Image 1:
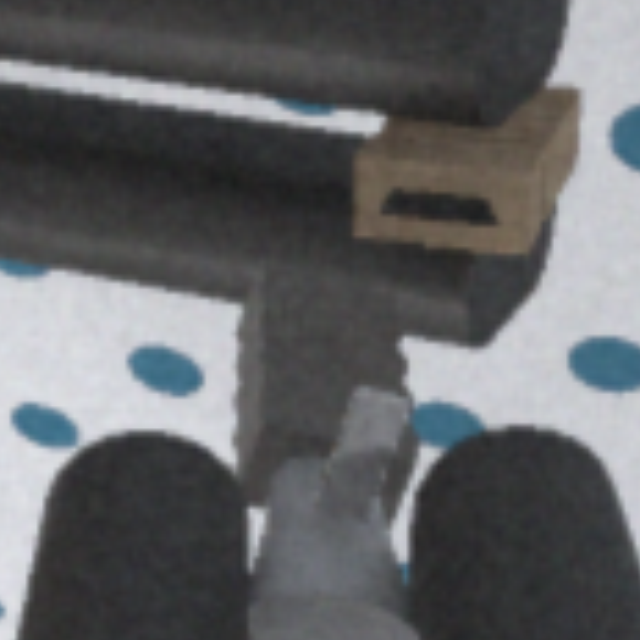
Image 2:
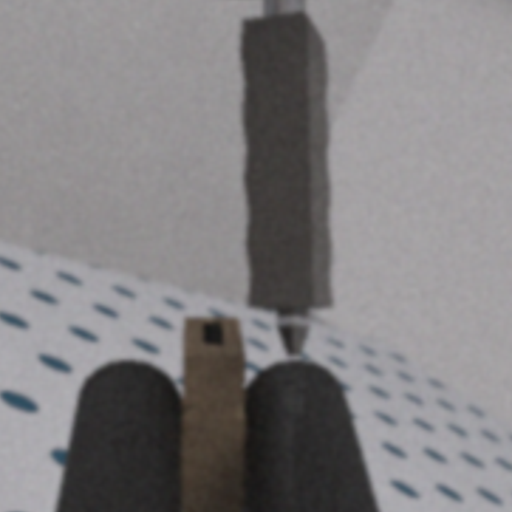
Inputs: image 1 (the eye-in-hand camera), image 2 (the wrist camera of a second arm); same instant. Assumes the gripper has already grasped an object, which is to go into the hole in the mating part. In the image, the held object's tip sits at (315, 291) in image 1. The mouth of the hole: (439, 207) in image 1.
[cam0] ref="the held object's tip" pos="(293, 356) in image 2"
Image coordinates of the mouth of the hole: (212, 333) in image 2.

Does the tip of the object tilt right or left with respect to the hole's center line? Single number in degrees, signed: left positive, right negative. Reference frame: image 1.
19
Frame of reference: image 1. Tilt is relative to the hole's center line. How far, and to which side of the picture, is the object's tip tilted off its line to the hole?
19° to the left
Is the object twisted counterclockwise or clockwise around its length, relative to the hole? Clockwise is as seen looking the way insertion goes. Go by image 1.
clockwise
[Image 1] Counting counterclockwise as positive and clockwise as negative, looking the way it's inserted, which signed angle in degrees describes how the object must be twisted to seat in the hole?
17°
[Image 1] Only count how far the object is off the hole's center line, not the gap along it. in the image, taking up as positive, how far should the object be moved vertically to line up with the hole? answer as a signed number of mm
+8.8 mm
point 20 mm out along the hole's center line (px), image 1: (370, 305)
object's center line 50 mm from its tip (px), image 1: (332, 598)
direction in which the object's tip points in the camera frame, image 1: [0.02, -0.47, 0.88]
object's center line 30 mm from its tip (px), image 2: (286, 76)
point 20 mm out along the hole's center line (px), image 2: (214, 161)
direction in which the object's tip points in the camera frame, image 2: [0.03, 1.00, 0.06]
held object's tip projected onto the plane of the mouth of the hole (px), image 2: (293, 362)
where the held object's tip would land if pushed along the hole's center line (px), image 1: (317, 288)
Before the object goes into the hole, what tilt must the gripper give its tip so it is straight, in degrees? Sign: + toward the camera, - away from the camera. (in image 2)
-19°
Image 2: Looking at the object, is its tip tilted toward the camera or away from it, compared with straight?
toward
